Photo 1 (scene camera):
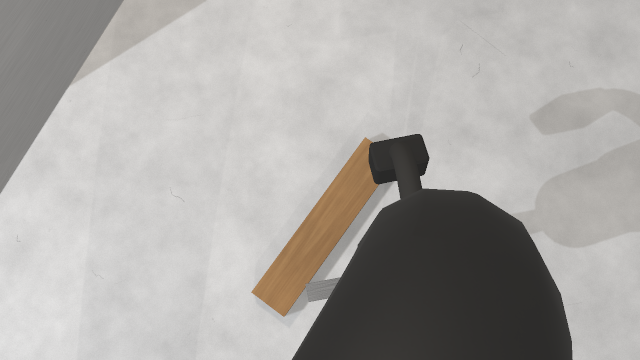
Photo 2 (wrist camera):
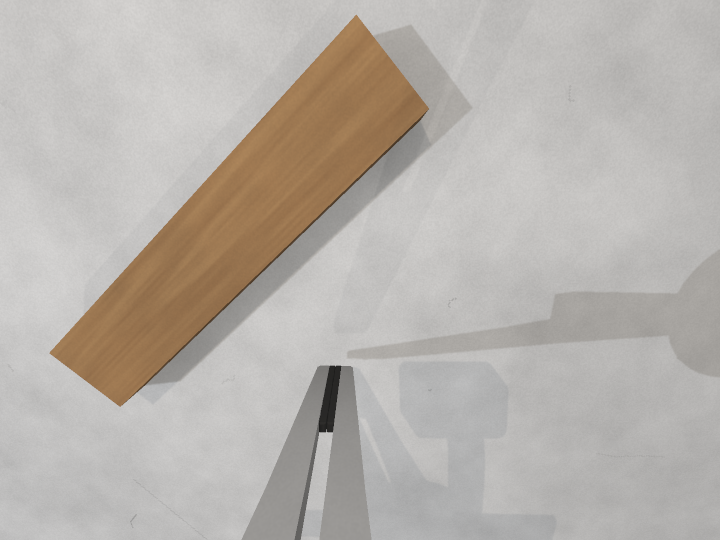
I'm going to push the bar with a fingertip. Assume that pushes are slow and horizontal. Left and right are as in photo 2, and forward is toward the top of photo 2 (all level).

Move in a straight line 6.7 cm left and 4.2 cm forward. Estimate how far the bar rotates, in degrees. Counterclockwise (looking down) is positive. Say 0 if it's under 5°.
-19

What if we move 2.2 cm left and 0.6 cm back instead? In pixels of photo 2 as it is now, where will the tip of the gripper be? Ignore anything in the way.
(285, 381)
